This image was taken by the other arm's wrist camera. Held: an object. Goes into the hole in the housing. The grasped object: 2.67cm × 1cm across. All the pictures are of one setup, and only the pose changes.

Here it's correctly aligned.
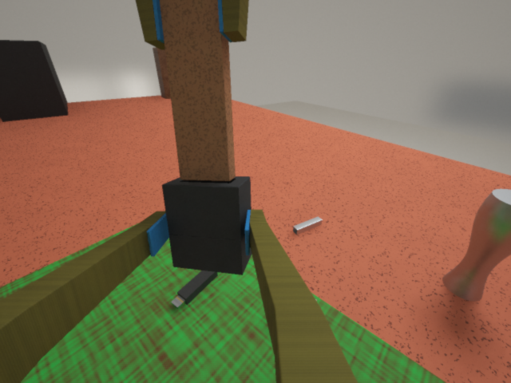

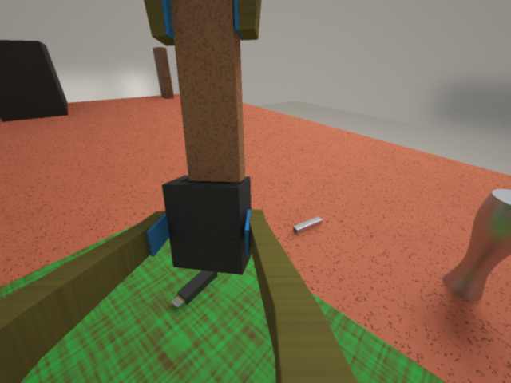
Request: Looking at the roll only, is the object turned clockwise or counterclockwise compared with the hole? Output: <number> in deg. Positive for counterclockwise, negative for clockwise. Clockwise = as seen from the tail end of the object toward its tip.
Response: 0
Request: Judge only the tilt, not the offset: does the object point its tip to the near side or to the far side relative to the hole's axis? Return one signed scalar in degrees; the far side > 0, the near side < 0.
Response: 0
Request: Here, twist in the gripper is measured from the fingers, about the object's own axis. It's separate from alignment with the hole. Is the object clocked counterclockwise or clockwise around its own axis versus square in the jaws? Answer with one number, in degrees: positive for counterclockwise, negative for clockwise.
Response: -5
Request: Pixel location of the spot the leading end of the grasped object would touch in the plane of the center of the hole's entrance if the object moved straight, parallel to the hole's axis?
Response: (217, 181)
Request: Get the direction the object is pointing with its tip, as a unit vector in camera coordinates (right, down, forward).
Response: [0.02, 0.96, 0.28]

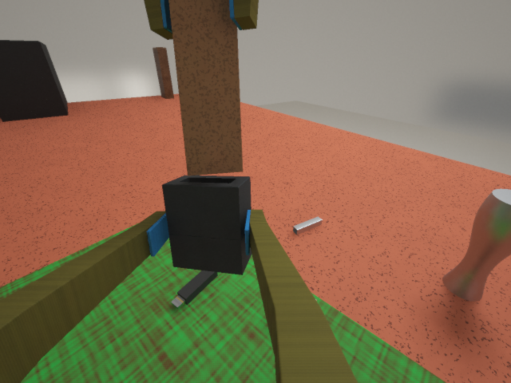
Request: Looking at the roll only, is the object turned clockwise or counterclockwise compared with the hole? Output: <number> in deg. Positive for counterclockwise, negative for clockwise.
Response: 27
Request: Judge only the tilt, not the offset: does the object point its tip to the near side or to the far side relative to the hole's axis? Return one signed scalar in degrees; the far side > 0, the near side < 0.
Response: 0
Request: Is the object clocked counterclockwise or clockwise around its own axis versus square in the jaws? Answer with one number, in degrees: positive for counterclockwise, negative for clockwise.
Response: 27
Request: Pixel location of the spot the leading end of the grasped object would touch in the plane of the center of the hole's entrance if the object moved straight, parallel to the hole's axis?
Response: (215, 181)
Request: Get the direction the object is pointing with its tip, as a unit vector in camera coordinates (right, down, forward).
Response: [0.02, 0.96, 0.28]

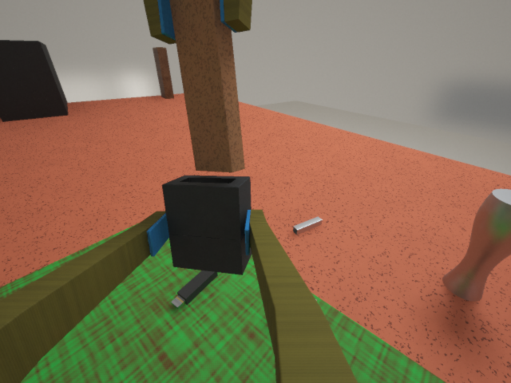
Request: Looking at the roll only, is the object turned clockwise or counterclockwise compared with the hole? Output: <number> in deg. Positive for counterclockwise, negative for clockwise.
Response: -24
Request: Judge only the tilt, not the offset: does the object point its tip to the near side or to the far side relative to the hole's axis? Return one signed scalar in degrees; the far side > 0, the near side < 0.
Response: -2
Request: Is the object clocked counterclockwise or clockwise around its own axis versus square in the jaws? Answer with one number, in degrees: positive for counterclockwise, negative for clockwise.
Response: -16
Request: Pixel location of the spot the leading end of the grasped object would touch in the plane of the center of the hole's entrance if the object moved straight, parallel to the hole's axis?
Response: (220, 179)
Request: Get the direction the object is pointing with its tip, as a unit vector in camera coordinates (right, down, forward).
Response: [0.09, 0.96, 0.26]

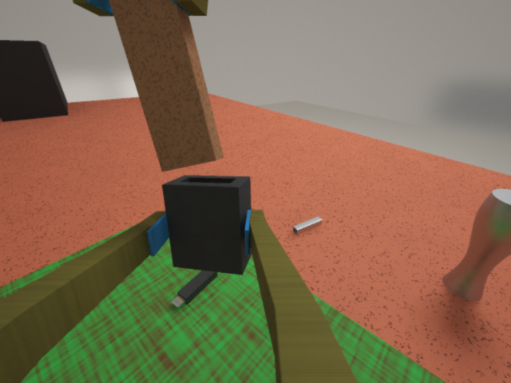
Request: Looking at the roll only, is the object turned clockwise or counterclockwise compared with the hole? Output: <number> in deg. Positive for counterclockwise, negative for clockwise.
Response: 0
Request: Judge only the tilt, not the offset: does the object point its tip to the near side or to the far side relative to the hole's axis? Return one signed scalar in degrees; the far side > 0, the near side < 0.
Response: -6
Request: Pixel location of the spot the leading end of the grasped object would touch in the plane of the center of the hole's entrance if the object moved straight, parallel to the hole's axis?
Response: (195, 187)
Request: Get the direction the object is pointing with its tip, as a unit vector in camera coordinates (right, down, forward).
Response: [0.22, 0.95, 0.21]

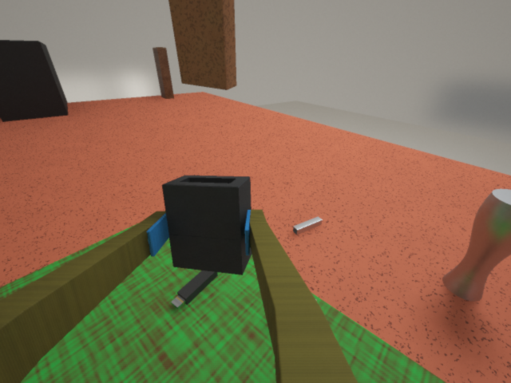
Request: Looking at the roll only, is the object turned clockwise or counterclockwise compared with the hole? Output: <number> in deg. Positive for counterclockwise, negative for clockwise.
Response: -13
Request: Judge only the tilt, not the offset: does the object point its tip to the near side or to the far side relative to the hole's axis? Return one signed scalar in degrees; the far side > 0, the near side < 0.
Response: 21
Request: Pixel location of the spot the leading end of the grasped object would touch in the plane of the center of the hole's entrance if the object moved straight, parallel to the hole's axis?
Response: (215, 176)
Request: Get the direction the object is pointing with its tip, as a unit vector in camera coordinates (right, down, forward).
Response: [-0.02, 0.80, 0.61]

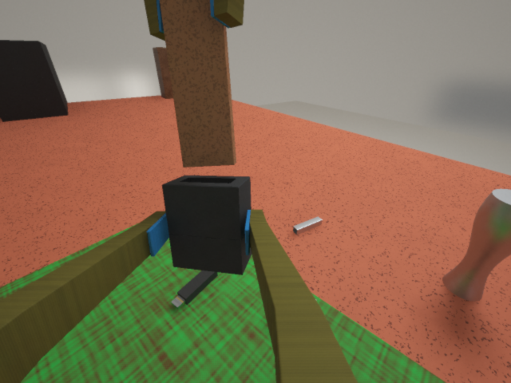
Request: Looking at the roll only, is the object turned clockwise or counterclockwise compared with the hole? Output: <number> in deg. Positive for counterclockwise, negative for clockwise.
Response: 10
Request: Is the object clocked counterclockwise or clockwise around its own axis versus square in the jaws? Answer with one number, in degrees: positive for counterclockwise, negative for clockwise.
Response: 24
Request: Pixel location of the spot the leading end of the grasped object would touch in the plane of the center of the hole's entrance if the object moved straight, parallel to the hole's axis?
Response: (211, 177)
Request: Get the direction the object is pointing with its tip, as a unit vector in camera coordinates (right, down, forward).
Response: [0.05, 0.96, 0.28]

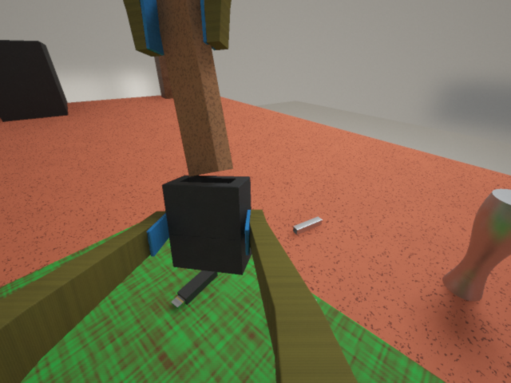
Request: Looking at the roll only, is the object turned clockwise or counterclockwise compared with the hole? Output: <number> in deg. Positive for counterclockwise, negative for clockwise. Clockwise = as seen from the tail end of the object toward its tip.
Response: -29
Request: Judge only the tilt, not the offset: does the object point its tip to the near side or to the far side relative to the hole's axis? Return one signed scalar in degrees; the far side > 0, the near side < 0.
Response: -11
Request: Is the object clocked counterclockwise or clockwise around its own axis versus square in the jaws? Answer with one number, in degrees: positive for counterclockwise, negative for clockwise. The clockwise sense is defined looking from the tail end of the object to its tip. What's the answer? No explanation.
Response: -30
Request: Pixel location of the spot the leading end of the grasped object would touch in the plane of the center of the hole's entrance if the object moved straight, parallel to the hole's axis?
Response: (210, 178)
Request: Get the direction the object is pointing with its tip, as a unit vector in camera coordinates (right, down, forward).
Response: [0.17, 0.98, 0.11]
